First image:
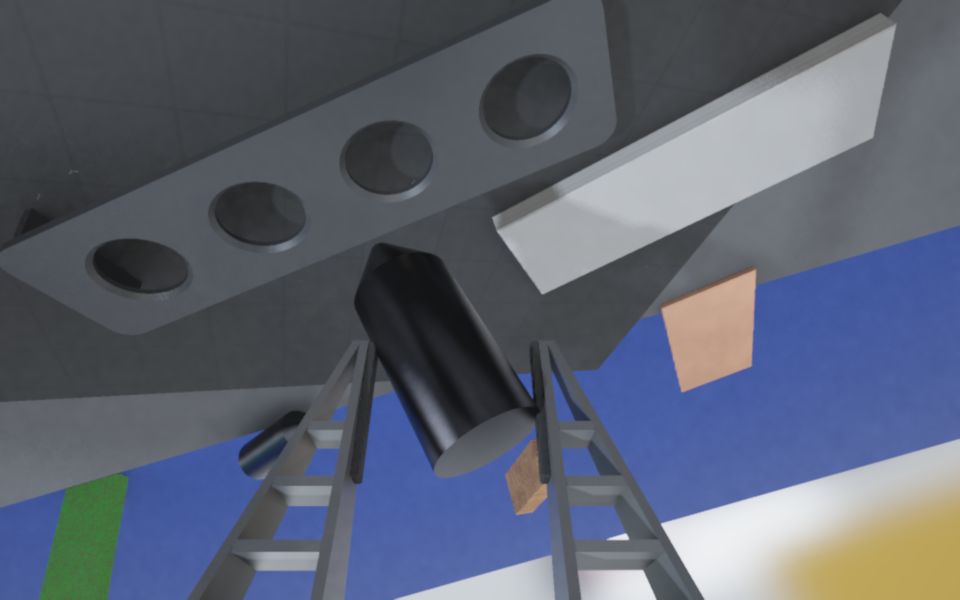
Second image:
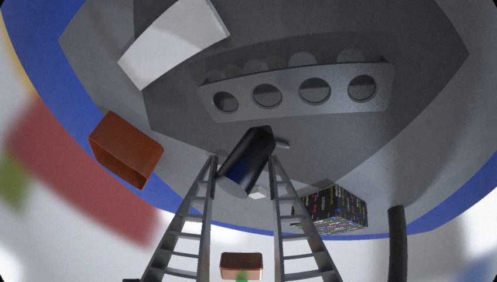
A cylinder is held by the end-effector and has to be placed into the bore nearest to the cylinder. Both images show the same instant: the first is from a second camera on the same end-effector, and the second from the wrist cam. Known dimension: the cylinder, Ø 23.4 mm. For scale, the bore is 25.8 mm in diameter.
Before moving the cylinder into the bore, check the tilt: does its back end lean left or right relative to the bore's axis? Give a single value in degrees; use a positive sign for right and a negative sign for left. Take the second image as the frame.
-15.4
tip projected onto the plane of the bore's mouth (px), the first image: (365, 161)
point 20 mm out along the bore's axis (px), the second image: (263, 111)
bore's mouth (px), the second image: (266, 97)
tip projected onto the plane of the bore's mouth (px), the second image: (273, 100)
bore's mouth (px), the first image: (390, 164)
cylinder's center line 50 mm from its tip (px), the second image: (235, 179)
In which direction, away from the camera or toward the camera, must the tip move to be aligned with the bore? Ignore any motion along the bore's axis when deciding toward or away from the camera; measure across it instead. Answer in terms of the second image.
toward
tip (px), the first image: (379, 249)
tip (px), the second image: (268, 127)
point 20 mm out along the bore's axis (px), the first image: (399, 210)
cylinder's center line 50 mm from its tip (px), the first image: (474, 417)
